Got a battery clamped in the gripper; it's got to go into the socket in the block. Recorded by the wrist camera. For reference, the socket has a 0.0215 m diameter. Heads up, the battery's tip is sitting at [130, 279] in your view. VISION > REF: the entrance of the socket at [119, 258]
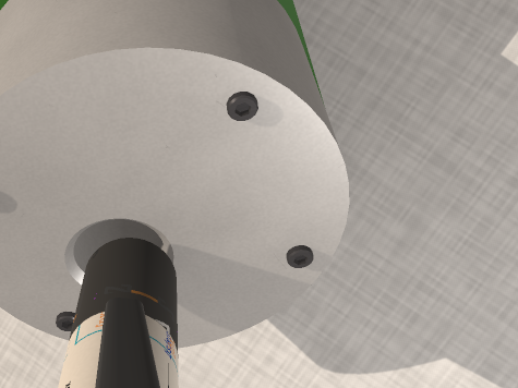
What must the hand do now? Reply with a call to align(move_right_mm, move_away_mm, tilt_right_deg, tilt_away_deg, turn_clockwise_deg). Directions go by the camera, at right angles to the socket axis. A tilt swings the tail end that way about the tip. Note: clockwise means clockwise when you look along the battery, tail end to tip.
align(-2.6, -0.5, 3, 20, 0)

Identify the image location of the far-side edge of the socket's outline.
[119, 289]

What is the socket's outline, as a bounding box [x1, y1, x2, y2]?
[73, 225, 165, 289]

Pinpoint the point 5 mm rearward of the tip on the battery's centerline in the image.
[129, 289]

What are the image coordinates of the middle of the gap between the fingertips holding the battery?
[109, 377]

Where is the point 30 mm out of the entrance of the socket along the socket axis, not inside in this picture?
[119, 363]

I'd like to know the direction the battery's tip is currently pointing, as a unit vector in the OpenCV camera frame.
[0.08, -0.37, 0.93]

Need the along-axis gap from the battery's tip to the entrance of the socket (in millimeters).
6

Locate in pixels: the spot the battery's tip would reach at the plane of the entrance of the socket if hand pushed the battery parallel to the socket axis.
[130, 260]

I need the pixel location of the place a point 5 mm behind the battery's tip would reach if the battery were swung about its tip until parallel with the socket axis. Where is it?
[130, 295]
